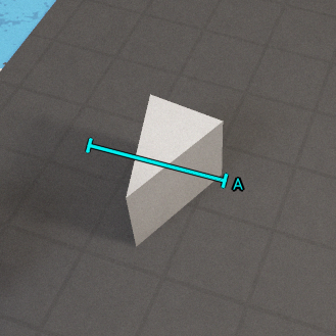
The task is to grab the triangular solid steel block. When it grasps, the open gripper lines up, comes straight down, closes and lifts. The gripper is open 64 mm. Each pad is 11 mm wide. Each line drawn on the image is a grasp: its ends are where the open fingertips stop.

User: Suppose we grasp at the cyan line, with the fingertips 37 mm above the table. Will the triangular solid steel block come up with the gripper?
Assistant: Yes
